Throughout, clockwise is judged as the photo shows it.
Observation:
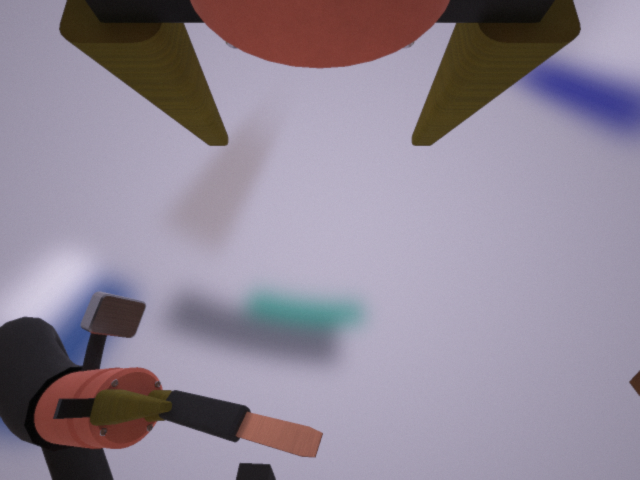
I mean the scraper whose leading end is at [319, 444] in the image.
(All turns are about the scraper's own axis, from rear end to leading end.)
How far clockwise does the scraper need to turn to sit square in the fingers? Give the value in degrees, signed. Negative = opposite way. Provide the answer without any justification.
-26.9
